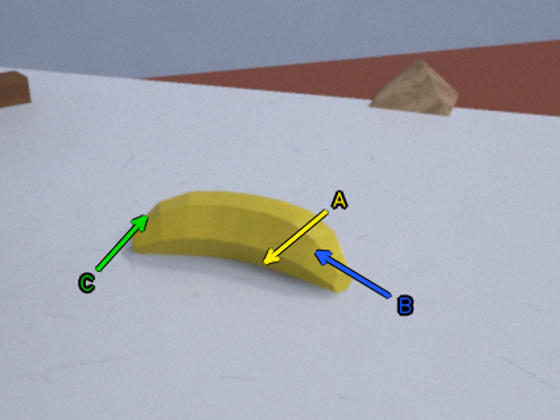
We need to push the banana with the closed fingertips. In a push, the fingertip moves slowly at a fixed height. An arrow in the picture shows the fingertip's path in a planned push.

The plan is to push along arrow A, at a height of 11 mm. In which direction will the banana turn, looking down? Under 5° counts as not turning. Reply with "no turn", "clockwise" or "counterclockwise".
clockwise
